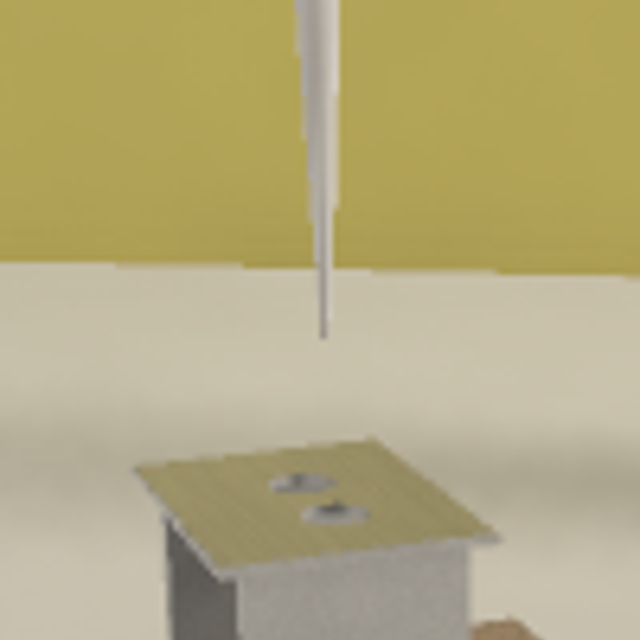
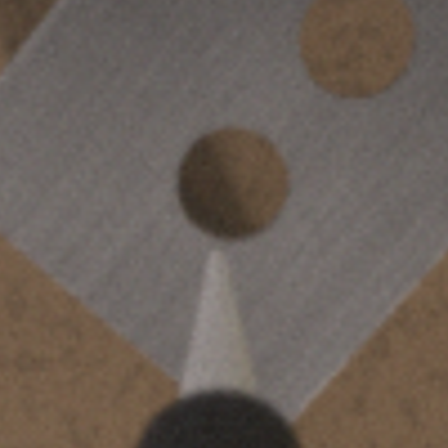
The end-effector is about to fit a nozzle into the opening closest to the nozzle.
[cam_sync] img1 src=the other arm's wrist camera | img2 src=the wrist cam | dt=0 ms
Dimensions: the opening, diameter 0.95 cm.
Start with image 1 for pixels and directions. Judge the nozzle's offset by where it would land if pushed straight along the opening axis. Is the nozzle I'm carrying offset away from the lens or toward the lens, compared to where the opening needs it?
It's offset toward the lens.
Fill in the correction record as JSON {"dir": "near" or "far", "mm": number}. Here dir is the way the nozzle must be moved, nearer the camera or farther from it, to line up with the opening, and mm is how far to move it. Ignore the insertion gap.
{"dir": "far", "mm": 1}
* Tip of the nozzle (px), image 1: (325, 339)
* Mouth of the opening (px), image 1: (334, 514)
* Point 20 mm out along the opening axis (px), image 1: (330, 367)
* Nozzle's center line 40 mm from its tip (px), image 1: (318, 15)
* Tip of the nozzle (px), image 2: (217, 258)
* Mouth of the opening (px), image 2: (232, 184)
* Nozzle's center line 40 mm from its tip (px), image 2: (218, 425)
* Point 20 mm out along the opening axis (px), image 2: (234, 243)
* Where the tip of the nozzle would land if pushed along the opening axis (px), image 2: (217, 186)
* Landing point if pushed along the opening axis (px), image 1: (330, 517)
